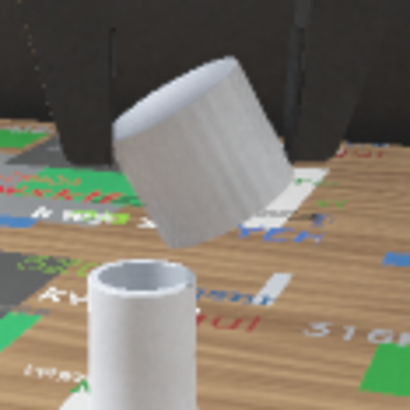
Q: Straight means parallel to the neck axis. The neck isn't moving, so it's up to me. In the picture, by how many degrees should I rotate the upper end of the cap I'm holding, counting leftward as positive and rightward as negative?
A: -29.5°
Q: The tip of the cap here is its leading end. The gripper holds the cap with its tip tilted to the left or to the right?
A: The tip is tilted to the right.
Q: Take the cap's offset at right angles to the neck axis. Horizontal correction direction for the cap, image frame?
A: left
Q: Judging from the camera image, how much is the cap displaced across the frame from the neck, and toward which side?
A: 13 mm toward the right
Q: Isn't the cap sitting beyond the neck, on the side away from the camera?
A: Yes
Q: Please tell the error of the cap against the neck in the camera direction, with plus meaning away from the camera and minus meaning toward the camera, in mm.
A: +8 mm
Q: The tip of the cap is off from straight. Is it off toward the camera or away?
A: away
